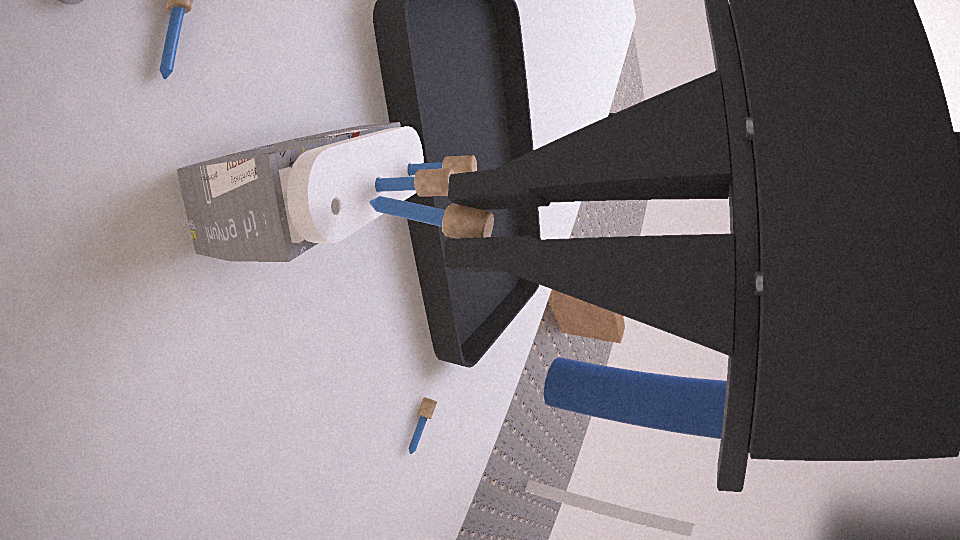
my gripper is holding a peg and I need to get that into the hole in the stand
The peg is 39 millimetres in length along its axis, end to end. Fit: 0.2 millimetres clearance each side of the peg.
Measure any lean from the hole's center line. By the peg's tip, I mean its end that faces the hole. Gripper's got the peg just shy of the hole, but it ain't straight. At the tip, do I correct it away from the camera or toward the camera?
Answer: Toward

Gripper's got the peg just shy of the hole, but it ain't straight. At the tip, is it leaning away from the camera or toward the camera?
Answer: Away

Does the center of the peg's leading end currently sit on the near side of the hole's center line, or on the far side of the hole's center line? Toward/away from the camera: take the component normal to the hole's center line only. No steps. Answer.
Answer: far side

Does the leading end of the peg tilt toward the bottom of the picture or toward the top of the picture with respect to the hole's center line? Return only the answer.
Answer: up

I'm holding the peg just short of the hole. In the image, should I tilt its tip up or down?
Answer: Down

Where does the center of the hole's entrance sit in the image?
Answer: [336, 206]

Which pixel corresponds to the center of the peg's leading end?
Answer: [370, 202]

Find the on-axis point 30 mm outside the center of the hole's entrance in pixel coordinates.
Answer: [424, 203]

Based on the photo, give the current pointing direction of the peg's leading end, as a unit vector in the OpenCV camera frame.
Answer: [-0.93, -0.25, 0.26]

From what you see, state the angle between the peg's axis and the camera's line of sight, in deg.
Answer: 60°

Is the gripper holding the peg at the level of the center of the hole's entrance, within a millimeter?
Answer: no

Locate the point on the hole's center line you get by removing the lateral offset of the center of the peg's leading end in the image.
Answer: [365, 205]

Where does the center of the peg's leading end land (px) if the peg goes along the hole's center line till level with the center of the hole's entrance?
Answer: [342, 203]
